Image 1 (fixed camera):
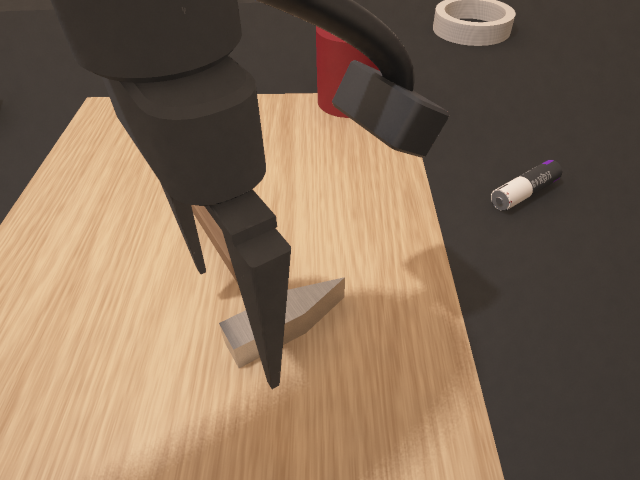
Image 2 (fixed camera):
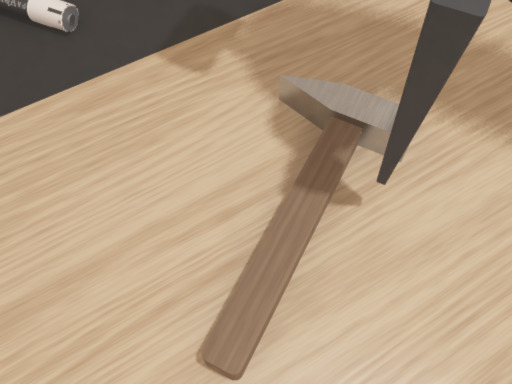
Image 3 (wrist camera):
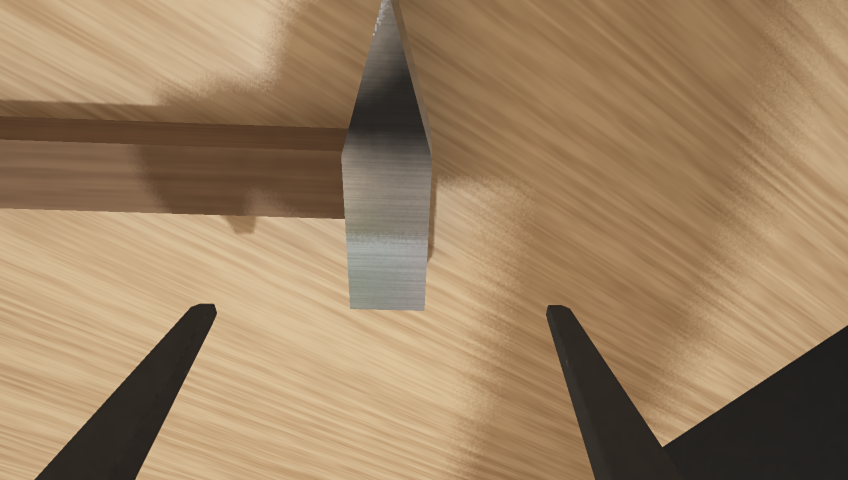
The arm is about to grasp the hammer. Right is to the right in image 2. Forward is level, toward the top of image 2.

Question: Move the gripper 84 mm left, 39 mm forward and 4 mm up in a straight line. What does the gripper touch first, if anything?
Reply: Nothing
